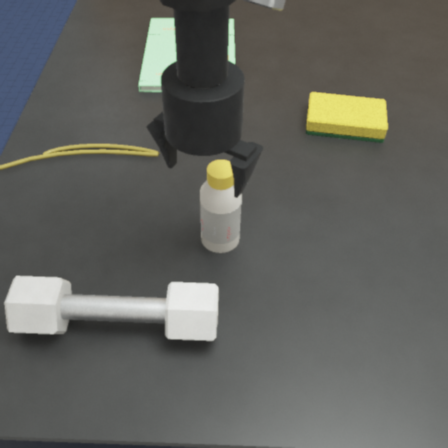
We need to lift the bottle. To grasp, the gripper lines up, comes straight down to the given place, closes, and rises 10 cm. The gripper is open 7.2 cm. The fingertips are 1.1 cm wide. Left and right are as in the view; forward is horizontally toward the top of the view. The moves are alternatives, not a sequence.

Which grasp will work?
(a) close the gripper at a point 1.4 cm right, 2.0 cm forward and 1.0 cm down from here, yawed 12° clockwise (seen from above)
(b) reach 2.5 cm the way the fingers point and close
(a)

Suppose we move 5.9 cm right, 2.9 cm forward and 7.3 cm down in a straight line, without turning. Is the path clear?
No

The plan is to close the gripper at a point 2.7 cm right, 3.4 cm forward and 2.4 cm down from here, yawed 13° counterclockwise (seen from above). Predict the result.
It slips out as the fingers close.

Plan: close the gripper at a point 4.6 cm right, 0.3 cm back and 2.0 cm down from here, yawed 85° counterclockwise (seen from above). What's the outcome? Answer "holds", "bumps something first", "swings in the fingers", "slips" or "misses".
misses

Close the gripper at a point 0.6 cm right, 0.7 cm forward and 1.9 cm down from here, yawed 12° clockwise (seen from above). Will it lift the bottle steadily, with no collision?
No

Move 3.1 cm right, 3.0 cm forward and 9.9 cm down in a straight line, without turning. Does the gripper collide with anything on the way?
Yes

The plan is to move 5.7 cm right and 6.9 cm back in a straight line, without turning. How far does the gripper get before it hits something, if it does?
All the way

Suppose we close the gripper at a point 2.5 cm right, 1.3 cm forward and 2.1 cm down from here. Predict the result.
It's held firmly, and lifts cleanly.

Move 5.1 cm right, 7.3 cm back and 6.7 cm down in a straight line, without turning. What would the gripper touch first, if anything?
Nothing

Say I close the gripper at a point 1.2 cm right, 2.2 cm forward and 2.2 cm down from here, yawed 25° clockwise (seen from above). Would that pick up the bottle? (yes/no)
yes
